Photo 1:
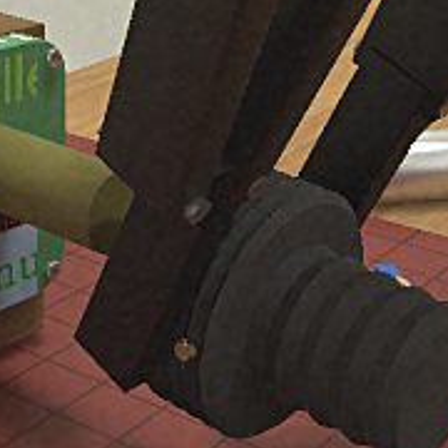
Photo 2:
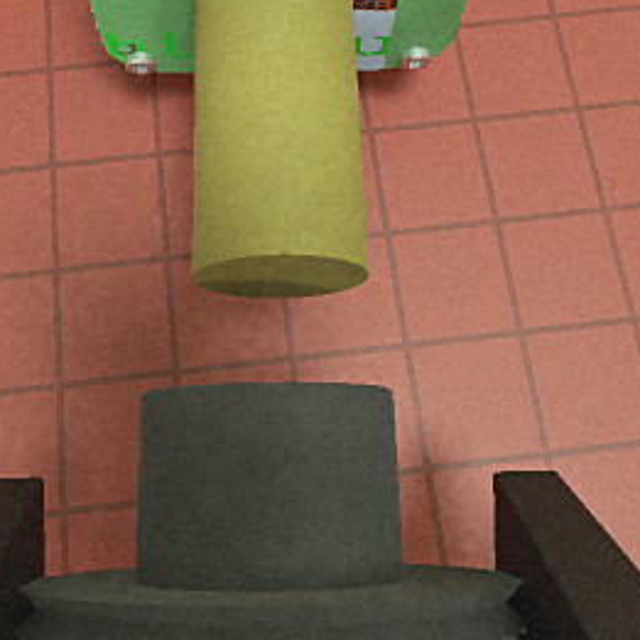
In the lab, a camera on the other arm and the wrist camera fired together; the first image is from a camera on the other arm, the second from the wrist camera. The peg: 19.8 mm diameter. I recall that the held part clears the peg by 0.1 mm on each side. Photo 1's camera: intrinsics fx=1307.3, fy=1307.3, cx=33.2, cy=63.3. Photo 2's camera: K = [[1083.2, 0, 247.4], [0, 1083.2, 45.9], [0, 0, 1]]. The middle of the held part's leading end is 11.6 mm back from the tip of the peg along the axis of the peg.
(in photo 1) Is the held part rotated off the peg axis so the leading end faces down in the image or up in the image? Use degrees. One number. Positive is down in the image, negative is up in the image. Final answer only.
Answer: -4
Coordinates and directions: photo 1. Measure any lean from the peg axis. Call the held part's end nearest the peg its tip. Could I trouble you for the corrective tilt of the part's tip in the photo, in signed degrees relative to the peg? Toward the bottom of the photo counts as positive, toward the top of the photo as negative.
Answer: +4°
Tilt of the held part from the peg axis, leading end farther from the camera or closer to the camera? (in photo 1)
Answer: Closer
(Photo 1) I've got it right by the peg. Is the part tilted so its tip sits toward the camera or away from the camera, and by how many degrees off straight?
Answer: Tip toward the camera, 2°
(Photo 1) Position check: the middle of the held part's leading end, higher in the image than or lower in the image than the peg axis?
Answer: Lower
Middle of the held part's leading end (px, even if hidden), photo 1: (153, 250)
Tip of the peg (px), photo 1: (119, 212)
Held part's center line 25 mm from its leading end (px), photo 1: (246, 296)
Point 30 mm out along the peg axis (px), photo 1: (227, 253)
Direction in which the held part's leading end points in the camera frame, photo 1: [-0.69, -0.27, 0.67]
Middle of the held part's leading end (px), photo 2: (266, 392)
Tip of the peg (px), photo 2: (280, 278)
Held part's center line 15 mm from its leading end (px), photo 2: (269, 540)
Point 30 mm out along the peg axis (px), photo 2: (287, 575)
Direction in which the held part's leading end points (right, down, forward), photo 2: [-0.01, -0.93, 0.37]
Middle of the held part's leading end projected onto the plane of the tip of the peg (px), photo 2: (264, 288)
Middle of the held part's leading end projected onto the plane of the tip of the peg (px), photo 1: (113, 234)
